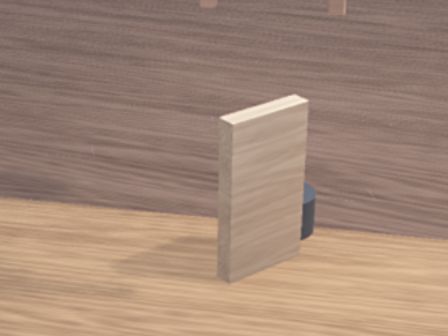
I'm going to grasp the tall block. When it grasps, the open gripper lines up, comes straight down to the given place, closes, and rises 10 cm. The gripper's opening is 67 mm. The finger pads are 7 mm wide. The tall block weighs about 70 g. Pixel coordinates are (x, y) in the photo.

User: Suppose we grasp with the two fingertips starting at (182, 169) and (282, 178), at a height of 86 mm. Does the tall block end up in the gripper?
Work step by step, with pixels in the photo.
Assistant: Way in: clear.
The fingers overlap it by 36 mm from their tips.
They meet a corner or a slope.
That's too steep for friction to hold.
Answer: No.
